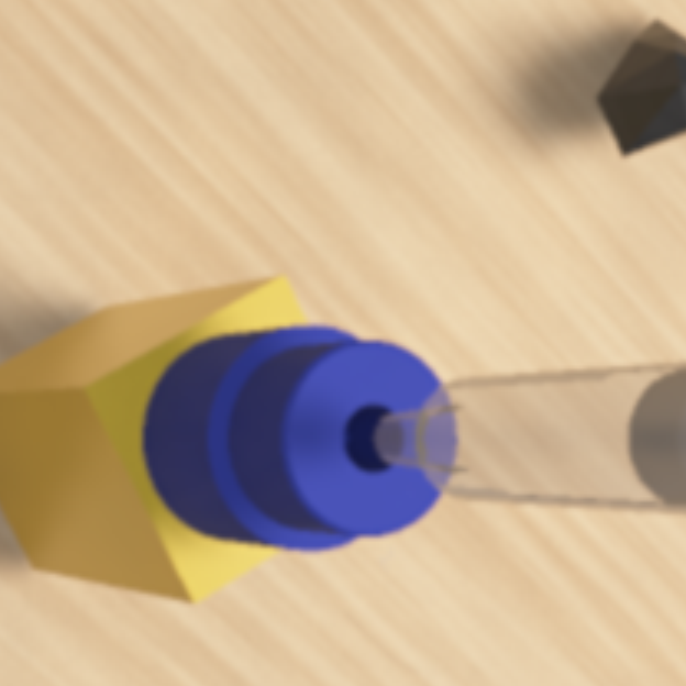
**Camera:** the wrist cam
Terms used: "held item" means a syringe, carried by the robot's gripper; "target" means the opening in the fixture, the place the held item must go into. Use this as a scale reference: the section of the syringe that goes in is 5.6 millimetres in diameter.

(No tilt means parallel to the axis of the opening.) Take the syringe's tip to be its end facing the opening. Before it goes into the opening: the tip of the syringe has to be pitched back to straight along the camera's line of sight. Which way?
Toward the lens
